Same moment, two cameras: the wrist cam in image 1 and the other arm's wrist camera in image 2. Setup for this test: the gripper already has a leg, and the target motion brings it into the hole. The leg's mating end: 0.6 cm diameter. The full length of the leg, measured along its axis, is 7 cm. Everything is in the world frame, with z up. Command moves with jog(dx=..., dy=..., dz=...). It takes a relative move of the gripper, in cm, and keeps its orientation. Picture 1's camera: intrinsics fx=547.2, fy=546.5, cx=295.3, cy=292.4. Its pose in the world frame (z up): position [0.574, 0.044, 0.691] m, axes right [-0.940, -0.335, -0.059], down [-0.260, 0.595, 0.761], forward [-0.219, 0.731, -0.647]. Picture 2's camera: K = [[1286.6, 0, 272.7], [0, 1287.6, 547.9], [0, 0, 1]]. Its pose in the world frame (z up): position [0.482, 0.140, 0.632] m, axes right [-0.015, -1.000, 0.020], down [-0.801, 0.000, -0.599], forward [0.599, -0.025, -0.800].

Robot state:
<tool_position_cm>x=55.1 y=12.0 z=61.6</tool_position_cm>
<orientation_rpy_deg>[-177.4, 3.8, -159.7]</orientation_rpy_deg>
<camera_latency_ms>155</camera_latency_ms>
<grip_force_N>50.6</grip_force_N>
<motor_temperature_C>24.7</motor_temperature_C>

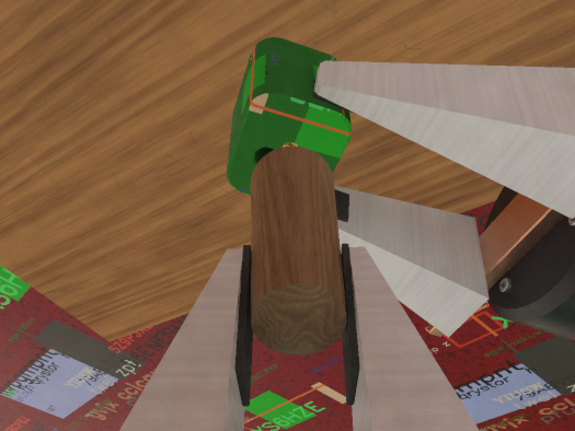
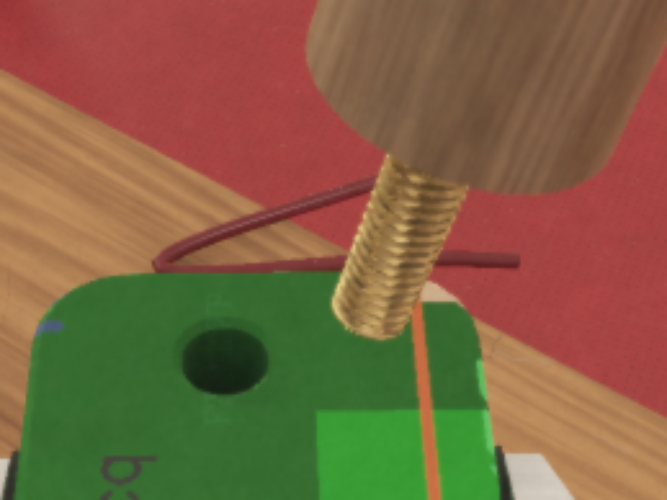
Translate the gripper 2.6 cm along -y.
jog(dx=0.0, dy=-2.6, dz=0.0)
